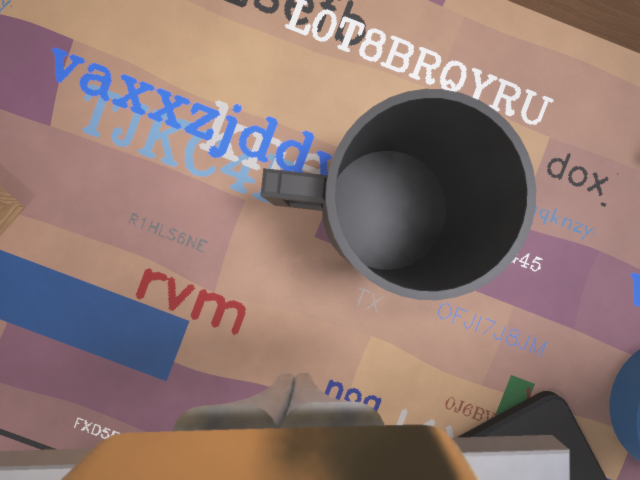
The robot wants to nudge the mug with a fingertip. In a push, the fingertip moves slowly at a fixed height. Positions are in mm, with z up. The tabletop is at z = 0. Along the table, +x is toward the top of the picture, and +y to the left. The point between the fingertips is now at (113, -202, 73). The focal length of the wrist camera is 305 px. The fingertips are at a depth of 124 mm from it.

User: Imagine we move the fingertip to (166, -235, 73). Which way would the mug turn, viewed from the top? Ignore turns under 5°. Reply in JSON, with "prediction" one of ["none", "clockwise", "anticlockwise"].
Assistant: {"prediction": "none"}

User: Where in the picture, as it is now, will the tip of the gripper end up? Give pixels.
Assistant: (377, 251)

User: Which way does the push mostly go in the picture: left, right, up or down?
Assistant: up

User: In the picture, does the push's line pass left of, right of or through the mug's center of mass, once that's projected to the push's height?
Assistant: Through it

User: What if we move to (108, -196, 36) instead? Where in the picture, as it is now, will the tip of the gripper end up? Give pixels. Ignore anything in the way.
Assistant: (289, 357)

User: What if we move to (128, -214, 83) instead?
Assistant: (326, 355)
